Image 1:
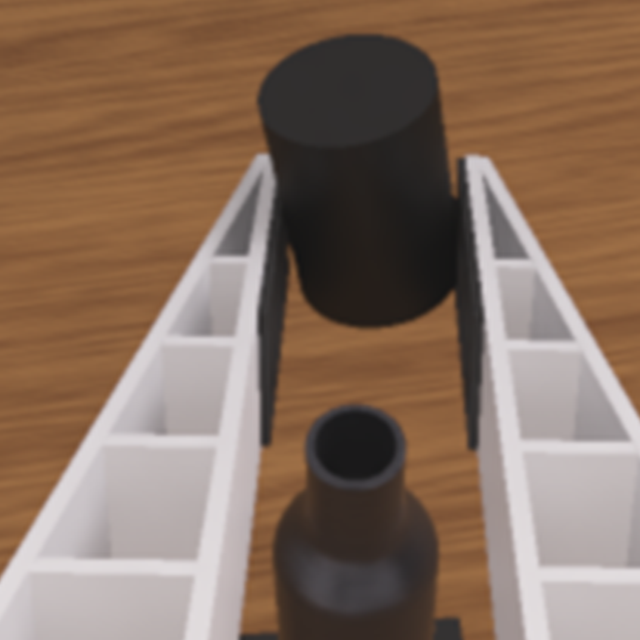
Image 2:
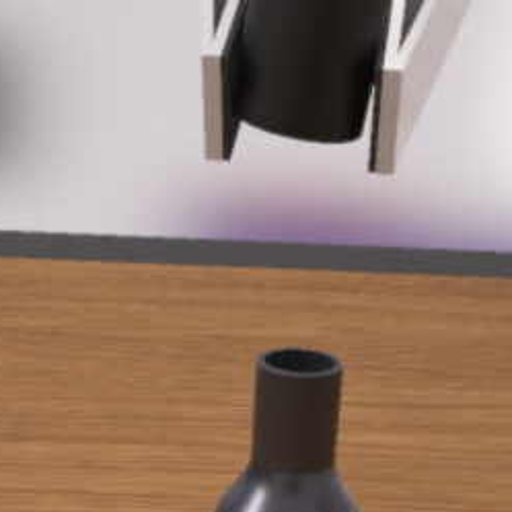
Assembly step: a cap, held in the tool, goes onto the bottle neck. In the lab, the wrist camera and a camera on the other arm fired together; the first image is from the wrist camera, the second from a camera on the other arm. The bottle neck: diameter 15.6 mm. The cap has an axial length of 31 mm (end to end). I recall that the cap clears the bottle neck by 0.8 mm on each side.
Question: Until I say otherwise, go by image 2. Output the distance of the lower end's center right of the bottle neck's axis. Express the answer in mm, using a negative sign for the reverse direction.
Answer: -3.3
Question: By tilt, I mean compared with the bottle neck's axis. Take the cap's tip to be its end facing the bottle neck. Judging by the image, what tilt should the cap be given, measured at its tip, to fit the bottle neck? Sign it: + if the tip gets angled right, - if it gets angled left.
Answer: 7.5°
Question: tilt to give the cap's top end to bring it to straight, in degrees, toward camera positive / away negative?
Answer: -6.9°
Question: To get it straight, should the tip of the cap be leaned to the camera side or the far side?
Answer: Lean it 6.9° to the camera side.
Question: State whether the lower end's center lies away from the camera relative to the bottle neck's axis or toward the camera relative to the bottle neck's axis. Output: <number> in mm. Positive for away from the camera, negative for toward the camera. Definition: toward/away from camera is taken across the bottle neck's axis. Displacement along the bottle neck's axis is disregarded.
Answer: -0.6
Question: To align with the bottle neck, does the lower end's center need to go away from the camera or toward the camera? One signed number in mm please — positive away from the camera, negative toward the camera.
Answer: 0.6
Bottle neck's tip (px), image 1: (355, 444)
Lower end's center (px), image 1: (380, 270)
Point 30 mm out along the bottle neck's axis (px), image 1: (355, 325)
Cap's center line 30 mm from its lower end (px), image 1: (347, 91)
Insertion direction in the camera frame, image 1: [0.01, 0.66, 0.75]
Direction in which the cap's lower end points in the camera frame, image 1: [0.15, 0.73, 0.66]
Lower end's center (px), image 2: (296, 121)
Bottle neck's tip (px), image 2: (300, 361)
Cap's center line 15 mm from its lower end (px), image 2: (315, 25)
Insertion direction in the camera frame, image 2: [-0.06, 0.90, 0.42]
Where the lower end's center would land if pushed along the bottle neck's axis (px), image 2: (281, 360)
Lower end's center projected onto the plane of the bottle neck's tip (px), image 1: (377, 440)
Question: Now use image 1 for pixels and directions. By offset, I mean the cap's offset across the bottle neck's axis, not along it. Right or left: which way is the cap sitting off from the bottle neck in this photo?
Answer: right
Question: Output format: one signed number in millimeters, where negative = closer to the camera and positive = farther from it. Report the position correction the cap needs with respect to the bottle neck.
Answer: -0.9
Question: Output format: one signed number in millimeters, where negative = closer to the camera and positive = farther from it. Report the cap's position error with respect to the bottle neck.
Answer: 0.9
